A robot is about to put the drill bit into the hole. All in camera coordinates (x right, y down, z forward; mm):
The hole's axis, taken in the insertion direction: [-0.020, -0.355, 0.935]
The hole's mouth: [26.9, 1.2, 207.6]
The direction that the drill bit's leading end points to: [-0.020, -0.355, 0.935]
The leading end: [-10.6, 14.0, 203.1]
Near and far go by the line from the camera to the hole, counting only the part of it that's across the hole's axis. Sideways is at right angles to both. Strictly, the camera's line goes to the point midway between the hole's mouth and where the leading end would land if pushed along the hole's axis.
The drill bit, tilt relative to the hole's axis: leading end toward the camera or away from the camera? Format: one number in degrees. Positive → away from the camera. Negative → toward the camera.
0

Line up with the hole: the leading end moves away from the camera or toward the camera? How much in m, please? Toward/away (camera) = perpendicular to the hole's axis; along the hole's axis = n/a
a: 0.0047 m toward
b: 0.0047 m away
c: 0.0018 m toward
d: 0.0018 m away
a

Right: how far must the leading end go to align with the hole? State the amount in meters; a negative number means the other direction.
+0.0388
